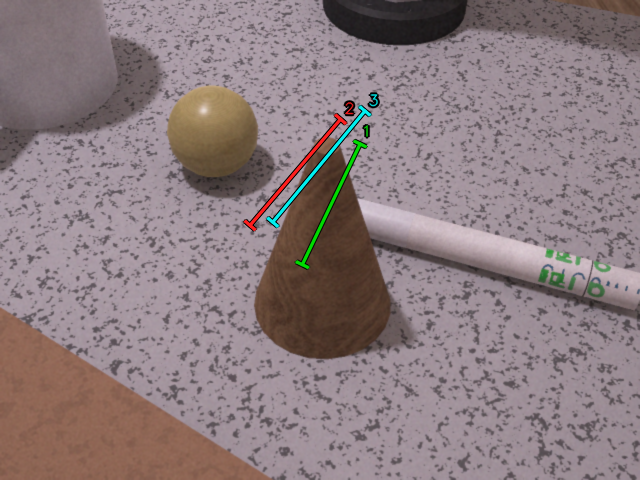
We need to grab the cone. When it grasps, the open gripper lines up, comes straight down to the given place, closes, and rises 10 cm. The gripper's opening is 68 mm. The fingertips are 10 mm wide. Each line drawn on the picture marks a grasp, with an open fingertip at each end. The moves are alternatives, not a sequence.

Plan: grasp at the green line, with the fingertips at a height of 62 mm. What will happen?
It's held firmly, and lifts cleanly.

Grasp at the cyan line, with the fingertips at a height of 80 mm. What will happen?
It's held firmly, and lifts cleanly.
